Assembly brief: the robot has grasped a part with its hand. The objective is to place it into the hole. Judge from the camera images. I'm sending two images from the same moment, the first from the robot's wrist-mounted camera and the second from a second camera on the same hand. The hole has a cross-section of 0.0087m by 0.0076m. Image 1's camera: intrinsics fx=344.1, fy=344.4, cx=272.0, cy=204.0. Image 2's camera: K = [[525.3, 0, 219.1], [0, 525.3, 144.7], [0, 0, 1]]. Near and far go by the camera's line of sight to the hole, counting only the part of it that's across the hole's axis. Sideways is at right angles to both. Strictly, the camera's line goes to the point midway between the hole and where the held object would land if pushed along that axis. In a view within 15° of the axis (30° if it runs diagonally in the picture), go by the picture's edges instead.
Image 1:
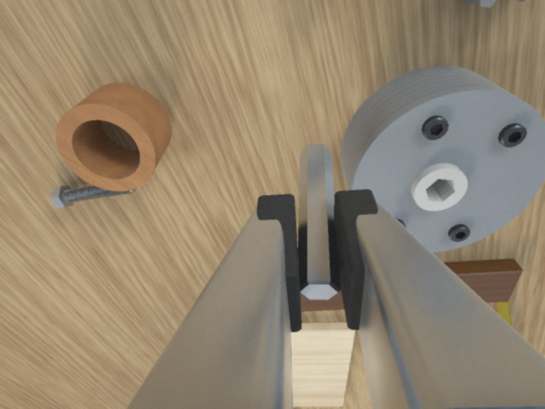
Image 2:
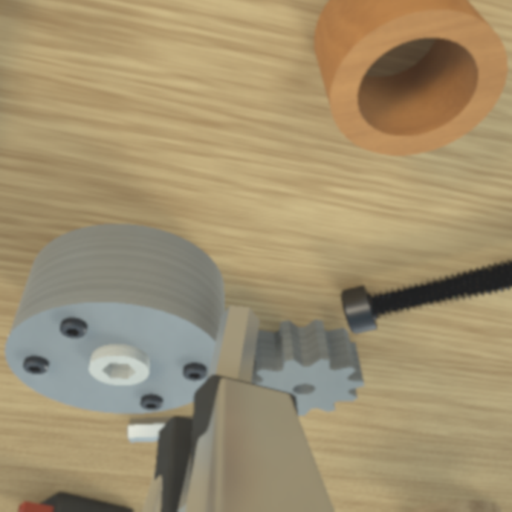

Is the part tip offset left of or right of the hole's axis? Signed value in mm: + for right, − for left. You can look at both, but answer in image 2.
27.2
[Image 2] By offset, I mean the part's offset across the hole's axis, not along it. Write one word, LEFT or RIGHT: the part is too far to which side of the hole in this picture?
RIGHT
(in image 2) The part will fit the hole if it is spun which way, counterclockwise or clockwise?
clockwise
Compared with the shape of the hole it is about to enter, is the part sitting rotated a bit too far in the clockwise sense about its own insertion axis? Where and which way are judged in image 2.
No
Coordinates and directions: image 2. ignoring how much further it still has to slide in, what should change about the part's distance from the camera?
make it farther
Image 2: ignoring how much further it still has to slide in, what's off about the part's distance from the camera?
it's too close
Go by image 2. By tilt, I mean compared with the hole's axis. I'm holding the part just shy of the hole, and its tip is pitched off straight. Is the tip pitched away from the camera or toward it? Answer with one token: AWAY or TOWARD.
AWAY
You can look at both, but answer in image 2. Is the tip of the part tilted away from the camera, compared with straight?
Yes
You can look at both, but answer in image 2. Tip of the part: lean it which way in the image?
Left
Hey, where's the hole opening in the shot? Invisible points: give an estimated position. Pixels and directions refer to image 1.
[440, 190]
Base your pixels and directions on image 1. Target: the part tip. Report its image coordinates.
[315, 153]
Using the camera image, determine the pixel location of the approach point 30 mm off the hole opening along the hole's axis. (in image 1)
[493, 266]
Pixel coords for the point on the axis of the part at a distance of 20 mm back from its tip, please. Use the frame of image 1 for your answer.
[316, 211]
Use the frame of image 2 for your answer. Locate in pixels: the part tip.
[240, 316]
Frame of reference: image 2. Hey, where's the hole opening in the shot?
[119, 371]
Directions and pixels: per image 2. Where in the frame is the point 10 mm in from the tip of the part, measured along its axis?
[233, 355]
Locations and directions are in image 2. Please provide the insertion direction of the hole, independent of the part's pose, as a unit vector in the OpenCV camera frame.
[0.00, -0.64, 0.77]
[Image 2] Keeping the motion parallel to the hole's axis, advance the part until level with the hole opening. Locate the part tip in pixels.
[240, 312]
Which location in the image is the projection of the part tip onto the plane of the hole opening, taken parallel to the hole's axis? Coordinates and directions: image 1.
[315, 151]
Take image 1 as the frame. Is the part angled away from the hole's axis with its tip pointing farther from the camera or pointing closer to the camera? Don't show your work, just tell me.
Closer
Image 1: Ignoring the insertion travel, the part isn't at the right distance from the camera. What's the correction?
Move it farther from the camera.
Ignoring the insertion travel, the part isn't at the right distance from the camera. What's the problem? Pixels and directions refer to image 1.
It's too close to the camera.
